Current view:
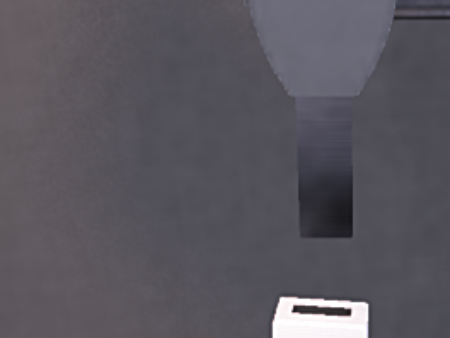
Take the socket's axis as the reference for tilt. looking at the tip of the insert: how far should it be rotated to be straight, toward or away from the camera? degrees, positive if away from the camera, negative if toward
+2.0°

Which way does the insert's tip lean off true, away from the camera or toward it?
Toward

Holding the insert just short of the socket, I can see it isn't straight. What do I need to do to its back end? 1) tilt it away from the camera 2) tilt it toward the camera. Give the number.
2

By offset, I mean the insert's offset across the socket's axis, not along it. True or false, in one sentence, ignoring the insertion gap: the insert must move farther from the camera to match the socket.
False, it must not move farther from the camera.

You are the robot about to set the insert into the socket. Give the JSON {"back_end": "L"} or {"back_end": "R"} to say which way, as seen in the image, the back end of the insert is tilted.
{"back_end": "L"}

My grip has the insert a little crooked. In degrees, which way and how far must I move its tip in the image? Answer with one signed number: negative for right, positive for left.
1.6°
